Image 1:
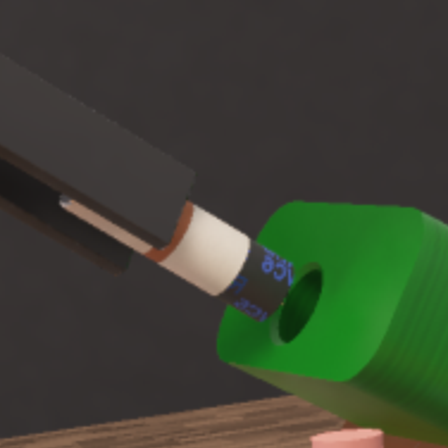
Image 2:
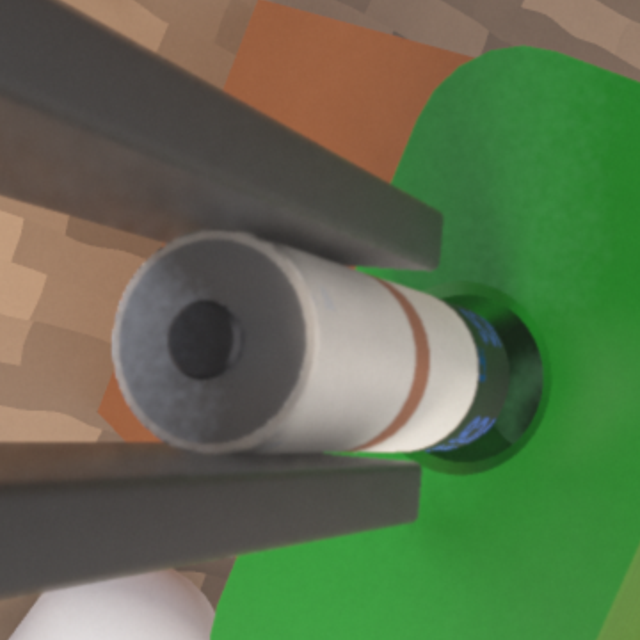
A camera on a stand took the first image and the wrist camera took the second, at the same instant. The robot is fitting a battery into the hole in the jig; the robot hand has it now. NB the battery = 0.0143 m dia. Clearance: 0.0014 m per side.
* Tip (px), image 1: (275, 293)
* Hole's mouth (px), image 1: (296, 303)
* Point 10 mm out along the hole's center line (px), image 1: (257, 284)
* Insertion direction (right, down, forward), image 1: [0.79, 0.42, 0.45]
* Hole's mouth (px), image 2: (458, 378)
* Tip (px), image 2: (438, 376)
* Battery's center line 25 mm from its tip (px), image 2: (349, 362)
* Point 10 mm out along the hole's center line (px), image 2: (420, 374)
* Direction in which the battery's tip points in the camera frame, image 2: [0.29, 0.05, 0.95]
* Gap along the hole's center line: 5.4 mm
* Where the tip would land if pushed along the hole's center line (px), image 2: (459, 378)
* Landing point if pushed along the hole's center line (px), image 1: (296, 303)
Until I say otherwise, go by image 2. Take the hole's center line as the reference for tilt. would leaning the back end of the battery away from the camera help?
yes
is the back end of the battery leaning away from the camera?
no
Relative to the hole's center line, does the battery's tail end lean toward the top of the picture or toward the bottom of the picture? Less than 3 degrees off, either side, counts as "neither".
neither
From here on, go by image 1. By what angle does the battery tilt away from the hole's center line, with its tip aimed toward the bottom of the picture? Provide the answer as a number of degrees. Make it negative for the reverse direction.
4
